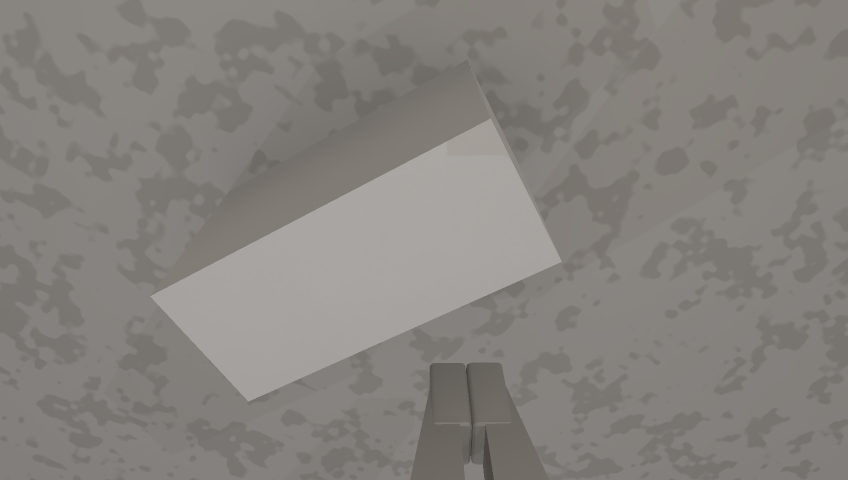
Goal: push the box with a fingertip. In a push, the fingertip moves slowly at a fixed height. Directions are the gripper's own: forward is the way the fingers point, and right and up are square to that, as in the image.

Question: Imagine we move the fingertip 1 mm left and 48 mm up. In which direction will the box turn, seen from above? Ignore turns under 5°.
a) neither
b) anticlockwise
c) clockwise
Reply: b

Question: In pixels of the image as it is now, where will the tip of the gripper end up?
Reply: (465, 195)

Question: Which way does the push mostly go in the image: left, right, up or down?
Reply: up

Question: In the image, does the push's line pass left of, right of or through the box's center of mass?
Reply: Right of it
